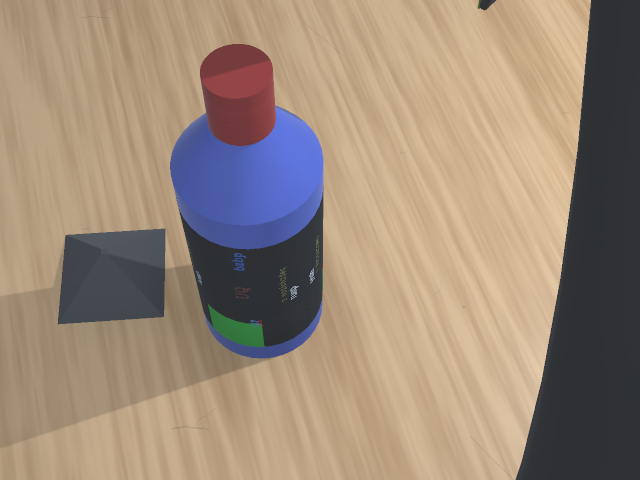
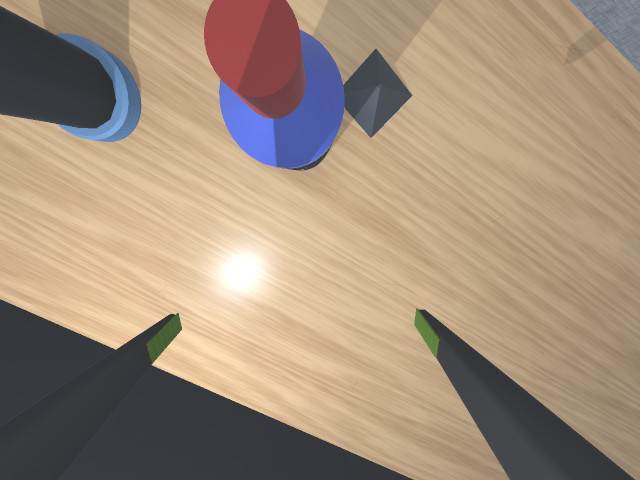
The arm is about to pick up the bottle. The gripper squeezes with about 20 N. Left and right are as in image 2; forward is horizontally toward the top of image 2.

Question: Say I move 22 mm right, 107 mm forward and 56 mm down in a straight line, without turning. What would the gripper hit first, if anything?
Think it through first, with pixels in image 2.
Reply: Path of the gripper's tip: (298, 318) to (340, 97)
Height above the table: 181 mm to 124 mm
After 96 mm, a finger hits the bottle at (231, 131).
Answer: The bottle
